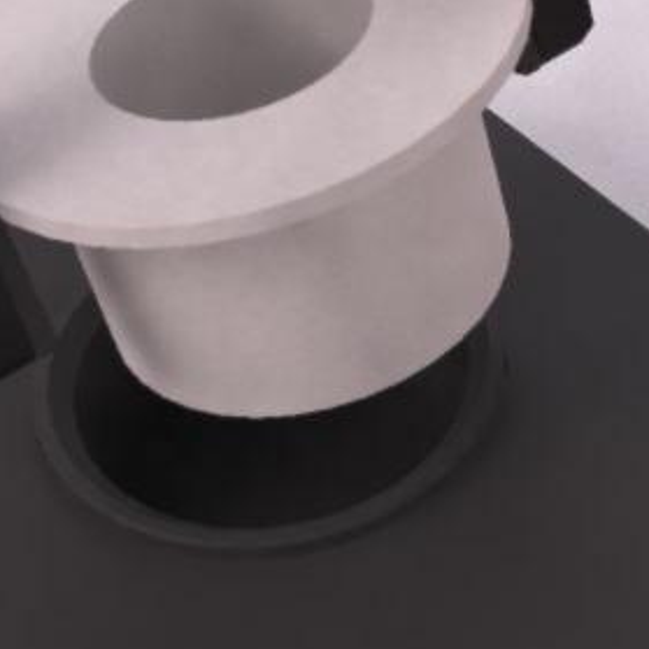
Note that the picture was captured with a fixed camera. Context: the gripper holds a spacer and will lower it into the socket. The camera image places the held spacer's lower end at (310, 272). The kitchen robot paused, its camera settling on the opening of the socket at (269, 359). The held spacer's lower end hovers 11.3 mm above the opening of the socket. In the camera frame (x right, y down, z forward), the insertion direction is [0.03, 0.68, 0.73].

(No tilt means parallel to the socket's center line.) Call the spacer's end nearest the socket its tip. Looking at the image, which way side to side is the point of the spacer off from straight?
Right
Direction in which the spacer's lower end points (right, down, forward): [0.16, 0.72, 0.67]
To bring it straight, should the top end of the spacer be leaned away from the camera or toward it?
Lean it 5 degrees toward the camera.
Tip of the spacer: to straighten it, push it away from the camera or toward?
Away
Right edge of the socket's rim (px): (464, 323)
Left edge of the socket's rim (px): (69, 395)
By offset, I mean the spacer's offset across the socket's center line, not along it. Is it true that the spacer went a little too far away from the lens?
No
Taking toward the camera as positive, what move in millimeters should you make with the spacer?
-1.3 mm
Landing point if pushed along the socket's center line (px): (325, 359)
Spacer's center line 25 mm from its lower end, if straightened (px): (273, 51)
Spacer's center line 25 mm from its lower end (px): (234, 43)
